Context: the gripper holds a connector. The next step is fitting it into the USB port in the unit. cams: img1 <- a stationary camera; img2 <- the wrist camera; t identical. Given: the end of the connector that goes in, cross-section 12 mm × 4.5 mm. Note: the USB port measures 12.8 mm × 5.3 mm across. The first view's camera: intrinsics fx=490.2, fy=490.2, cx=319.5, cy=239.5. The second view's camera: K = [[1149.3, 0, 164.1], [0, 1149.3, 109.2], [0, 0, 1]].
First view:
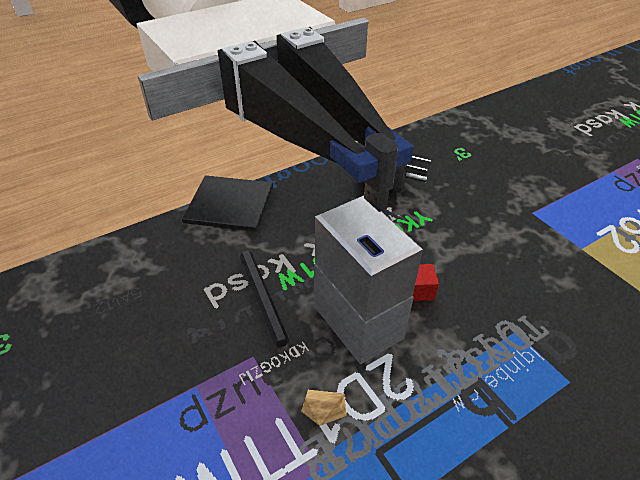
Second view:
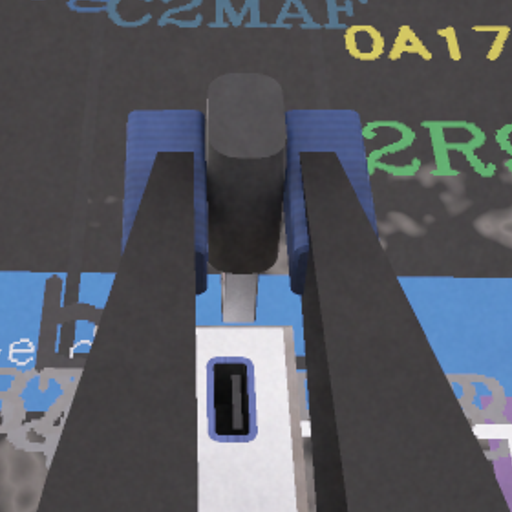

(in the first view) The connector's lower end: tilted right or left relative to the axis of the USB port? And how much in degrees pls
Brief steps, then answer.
Lower end at (375, 203)
30 mm back along its center line: (381, 149)
If it were straight, that would be at (381, 149)
The difference has a component of 0.0 px right
At about 2.41 px/mm, that's 0.0 / 2.41 = 0.0 mm
Its rear end leans asin(0.0 / 30) = 0° that way
So: 0°
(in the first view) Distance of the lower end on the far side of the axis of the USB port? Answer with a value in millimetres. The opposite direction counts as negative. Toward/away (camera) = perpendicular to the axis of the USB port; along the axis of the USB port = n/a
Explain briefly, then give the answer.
The first view: lower end at (375, 203), USB port at (370, 245)
The second view: lower end at (237, 287), USB port at (231, 398)
Let g be the gap along the axis, d the offset away from the first view's camera, and s the offset to the right in the first view
s ≈ 0.0 mm
In the first view it looks 19.6 mm out along the axis: 0.7 g + 0.71 d = 19.6
In the second view it looks 14.9 mm out along the axis: 0.53 g - 0.68 d + 0.51 s = 14.9
Solving: g = 28.0 mm, d = 0.0 mm
So: 0.0
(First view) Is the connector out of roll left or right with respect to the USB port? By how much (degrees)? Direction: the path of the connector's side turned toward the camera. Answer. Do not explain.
0°
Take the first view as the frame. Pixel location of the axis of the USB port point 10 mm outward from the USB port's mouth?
(371, 231)
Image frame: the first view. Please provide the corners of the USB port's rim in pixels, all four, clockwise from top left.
(358, 240), (367, 236), (382, 251), (373, 255)
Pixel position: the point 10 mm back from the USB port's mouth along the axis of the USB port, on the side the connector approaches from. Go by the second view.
(233, 361)
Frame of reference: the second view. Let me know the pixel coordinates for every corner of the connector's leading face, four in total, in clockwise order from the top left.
(219, 253), (251, 253), (255, 323), (221, 323)
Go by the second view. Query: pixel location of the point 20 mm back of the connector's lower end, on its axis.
(242, 189)
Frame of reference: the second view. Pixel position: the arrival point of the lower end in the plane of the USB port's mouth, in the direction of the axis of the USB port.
(231, 398)
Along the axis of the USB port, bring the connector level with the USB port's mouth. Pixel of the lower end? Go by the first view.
(370, 245)
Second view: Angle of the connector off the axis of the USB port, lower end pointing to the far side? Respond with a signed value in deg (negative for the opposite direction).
0
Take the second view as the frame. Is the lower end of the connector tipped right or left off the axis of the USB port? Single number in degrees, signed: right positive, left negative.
0
